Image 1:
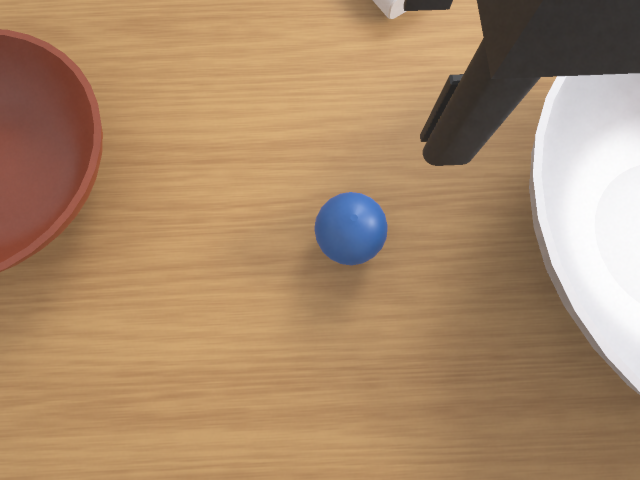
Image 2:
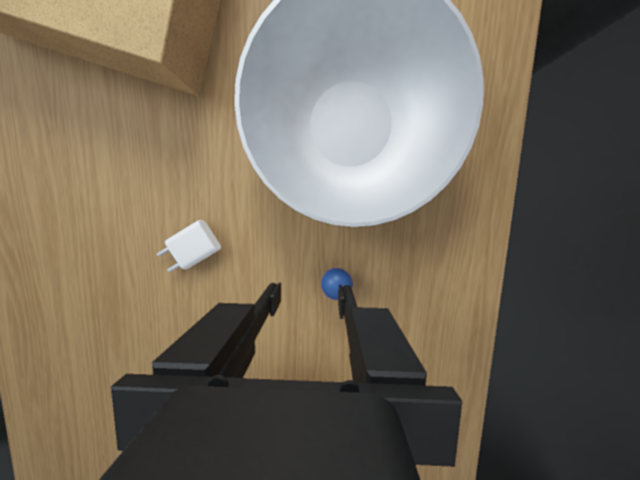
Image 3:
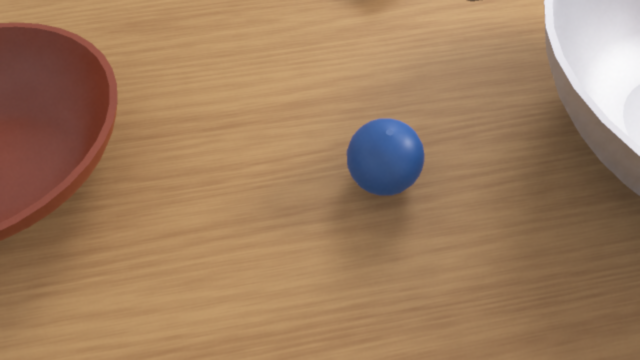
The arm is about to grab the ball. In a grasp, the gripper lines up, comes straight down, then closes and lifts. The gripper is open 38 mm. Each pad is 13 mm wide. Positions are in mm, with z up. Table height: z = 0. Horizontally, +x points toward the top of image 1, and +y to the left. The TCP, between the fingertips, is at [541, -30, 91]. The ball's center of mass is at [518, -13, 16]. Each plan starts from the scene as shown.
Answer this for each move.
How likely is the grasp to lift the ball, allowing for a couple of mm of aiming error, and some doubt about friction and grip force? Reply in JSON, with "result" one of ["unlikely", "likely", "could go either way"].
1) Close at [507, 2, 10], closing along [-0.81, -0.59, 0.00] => {"result": "unlikely"}
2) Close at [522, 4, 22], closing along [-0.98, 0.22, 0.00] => {"result": "unlikely"}
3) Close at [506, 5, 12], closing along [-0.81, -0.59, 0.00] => {"result": "unlikely"}
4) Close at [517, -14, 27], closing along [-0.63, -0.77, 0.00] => {"result": "unlikely"}
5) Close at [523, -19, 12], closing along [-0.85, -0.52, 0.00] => {"result": "likely"}
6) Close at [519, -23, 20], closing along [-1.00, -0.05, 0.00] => {"result": "could go either way"}
